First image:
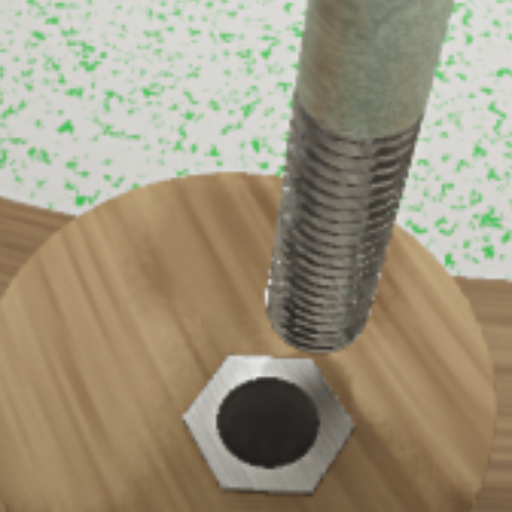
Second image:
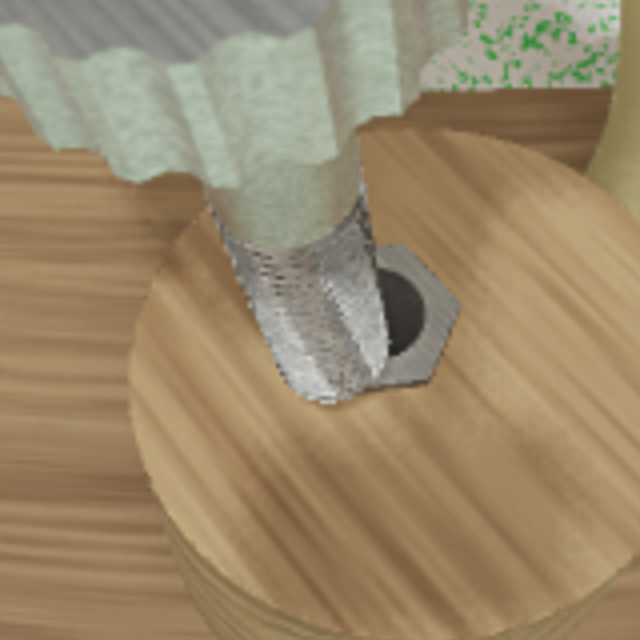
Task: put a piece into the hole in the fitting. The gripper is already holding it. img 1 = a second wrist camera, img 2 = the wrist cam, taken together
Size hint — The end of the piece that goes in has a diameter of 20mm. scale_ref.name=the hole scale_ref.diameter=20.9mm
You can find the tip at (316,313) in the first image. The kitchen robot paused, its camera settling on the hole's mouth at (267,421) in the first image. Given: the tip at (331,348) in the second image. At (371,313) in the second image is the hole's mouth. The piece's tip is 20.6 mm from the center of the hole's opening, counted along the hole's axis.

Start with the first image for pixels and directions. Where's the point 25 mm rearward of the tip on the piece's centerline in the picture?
(330,243)
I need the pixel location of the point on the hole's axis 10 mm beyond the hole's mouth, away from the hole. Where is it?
(264,407)
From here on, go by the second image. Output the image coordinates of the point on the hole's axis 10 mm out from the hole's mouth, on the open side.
(374,287)
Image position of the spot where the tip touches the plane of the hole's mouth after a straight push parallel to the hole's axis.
(329,398)
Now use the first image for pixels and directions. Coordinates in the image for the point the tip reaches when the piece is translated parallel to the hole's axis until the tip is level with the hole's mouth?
(318,350)
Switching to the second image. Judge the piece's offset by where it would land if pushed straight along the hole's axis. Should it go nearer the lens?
No
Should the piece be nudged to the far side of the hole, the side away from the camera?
Yes
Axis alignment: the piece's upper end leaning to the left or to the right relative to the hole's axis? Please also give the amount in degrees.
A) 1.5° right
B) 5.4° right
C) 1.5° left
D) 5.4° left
D
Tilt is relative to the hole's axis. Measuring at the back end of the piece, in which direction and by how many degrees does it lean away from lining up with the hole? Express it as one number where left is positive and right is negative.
+5.4°
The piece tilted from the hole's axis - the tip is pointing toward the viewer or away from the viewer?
away
